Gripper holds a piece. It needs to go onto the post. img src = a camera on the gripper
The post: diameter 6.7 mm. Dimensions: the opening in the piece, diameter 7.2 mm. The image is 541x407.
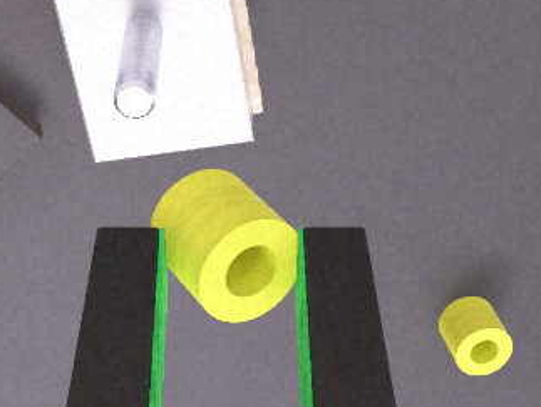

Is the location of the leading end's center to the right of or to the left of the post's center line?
Right
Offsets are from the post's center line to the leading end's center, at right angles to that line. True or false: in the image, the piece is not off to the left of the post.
True
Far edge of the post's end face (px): (133, 116)
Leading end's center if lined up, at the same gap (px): (115, 236)
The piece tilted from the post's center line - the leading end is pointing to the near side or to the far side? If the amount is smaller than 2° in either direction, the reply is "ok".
Far side
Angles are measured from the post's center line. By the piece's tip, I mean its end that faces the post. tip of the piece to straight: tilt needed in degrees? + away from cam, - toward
-4.3°
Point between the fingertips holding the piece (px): (231, 256)
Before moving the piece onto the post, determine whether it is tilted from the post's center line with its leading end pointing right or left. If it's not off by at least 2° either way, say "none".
Left
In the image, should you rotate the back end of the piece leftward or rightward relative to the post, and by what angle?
Leftward, 28.6°
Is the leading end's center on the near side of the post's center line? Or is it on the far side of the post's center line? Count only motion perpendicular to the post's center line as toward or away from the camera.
Near side
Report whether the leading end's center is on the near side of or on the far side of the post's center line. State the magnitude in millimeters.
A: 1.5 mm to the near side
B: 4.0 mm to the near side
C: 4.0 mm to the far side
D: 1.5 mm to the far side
B
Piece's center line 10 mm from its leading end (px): (237, 256)
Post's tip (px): (134, 102)
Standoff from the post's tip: 36.2 mm
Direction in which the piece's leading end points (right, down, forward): [-0.48, -0.45, 0.75]
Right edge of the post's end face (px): (151, 103)
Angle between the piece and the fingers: 31.0°
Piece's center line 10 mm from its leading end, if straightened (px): (197, 264)
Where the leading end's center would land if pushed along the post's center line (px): (204, 85)
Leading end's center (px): (199, 217)
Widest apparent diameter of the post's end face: 34 px
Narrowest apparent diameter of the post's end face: 30 px
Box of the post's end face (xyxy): [117, 87, 151, 116]
